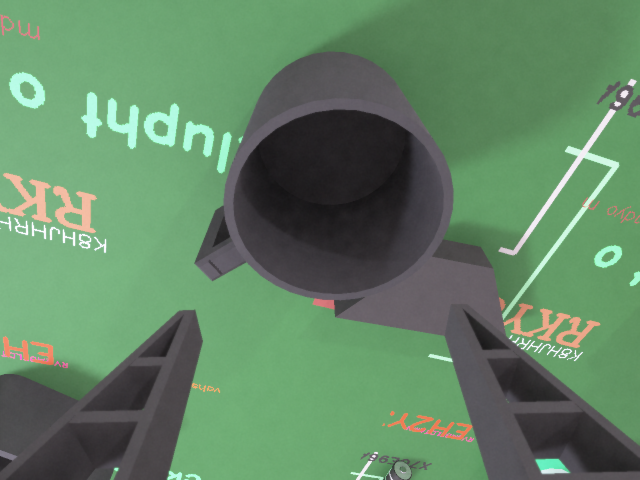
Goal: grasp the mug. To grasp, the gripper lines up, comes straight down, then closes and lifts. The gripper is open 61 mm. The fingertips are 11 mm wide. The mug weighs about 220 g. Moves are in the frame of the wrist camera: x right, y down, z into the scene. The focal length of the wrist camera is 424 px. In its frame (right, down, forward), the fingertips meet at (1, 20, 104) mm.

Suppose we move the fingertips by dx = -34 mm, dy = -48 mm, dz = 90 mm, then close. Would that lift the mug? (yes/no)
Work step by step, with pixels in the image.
Open fingertips: (181, 181) and (315, 178)
Their height above the table: 40 mm
Way in: clear.
The fingers overlap it by 42 mm from their tips.
Width at the pads: 5 mm
Once gripped, the pads press on it head-on.
Weight: about 220 g
Center of mass: (323, 169), 35 mm horizontally from the middle of where it's gripped
The pads can hold that.
Answer: yes

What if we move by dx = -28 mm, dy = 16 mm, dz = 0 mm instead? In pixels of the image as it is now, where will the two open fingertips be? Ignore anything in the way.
(83, 392) and (331, 386)

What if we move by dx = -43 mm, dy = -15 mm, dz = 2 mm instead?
(30, 264) and (274, 259)

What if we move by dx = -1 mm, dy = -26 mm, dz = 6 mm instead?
(202, 222) and (436, 217)
